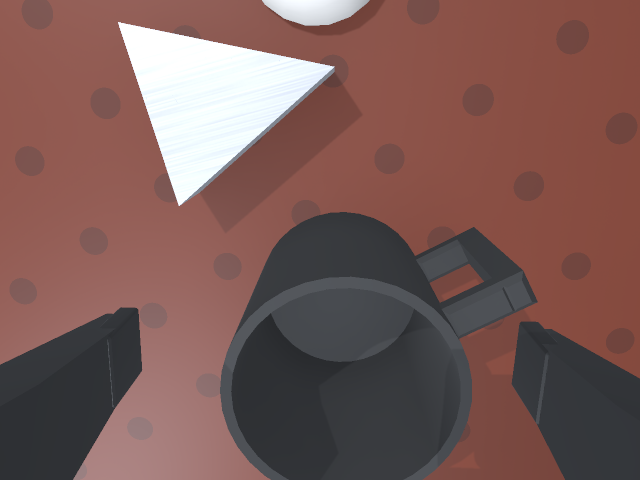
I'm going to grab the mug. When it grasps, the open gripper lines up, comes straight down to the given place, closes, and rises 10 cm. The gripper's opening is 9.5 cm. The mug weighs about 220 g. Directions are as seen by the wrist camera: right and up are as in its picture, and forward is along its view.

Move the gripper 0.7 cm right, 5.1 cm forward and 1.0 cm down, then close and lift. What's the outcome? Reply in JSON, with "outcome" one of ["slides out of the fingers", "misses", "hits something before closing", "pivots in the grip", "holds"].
{"outcome": "holds"}

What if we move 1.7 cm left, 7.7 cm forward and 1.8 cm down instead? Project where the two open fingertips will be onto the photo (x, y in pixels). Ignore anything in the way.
(163, 348) and (401, 357)

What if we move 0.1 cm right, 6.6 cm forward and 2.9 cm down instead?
(203, 382) and (454, 391)

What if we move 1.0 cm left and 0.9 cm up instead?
(100, 304) and (474, 317)

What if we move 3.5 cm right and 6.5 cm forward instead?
(290, 307) and (542, 316)

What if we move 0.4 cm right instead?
(158, 339) and (532, 353)

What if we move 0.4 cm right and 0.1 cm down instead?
(154, 342) and (528, 355)

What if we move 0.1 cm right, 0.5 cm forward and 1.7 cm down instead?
(153, 399) and (513, 413)
